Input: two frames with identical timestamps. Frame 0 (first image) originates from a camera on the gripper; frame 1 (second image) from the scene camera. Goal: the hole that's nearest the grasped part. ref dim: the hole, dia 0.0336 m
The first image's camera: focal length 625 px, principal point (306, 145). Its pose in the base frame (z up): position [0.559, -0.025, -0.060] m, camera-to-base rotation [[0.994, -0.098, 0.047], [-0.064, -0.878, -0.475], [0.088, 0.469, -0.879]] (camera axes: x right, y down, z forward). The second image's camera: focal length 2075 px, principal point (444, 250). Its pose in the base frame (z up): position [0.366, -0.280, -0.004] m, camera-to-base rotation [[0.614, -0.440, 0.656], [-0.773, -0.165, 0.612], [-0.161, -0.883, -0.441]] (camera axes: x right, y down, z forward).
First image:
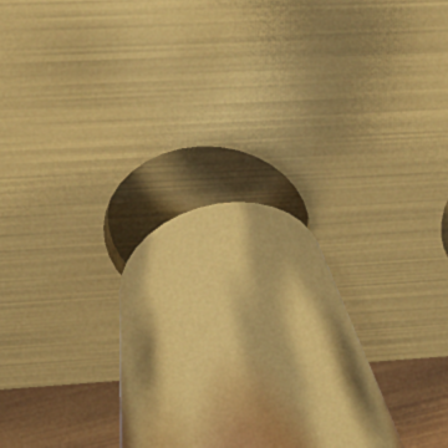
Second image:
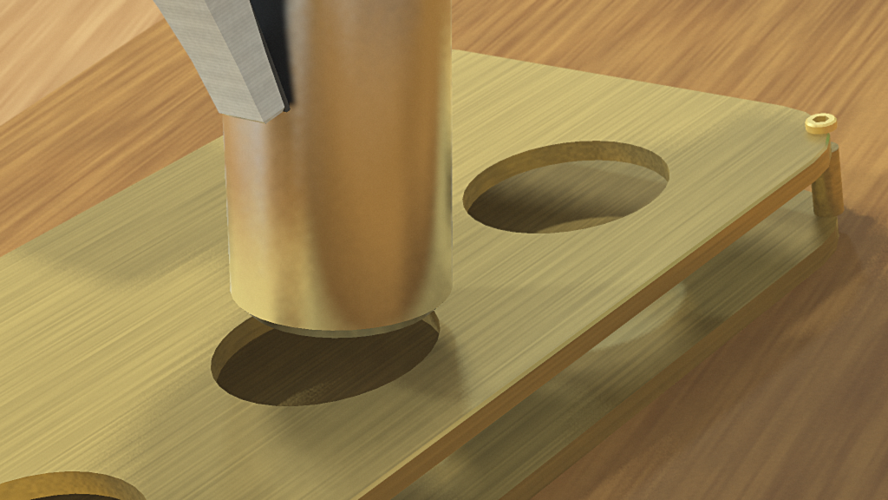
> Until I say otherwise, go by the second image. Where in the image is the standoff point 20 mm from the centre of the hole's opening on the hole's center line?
(298, 220)
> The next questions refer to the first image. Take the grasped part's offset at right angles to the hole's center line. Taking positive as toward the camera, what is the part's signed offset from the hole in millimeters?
-2.5 mm
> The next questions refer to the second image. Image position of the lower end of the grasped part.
(342, 298)
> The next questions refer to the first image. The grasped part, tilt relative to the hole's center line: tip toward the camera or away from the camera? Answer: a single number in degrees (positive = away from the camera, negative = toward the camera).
-2
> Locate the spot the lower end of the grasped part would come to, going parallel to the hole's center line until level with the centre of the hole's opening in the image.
(224, 249)
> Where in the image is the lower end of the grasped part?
(223, 276)
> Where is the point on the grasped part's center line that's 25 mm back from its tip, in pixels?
(252, 413)
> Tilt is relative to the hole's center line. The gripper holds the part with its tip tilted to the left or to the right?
The tip is tilted to the left.
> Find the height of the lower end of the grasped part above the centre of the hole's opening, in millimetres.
7.0 mm
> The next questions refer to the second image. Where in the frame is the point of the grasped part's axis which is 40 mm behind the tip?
(335, 26)
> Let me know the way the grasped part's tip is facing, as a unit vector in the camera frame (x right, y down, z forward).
[0.00, 0.93, 0.37]
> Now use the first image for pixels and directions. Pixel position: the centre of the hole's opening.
(208, 236)
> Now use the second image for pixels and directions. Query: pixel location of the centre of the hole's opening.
(325, 344)
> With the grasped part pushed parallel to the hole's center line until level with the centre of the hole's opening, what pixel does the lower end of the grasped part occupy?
(350, 340)
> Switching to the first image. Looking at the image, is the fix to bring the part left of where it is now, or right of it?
The fix is to bring it left.
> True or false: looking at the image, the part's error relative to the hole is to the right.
True
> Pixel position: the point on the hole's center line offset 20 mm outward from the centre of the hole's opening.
(201, 323)
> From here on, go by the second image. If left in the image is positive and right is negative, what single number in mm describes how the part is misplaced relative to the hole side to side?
-3.7 mm
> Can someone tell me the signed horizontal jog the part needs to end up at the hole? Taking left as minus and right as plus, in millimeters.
-3.7 mm
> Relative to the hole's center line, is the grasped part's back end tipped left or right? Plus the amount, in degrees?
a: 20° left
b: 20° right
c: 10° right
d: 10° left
c
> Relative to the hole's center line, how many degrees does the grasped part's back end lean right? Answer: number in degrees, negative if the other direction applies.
10
